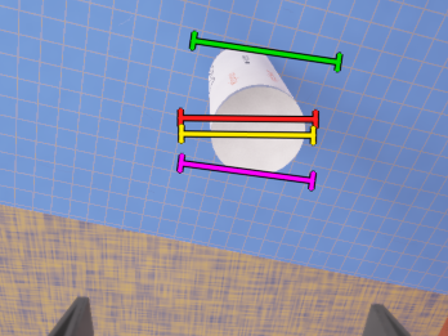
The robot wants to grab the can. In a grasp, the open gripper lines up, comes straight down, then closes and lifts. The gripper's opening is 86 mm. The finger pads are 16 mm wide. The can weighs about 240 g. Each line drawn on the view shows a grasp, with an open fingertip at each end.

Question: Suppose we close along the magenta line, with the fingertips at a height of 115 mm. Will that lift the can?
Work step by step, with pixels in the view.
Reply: Open fingertips: [180, 163] and [312, 180]
Way in: clear.
The fingers overlap it by 19 mm from their tips.
They meet a corner or a slope.
That's too steep for friction to hold.
Answer: No
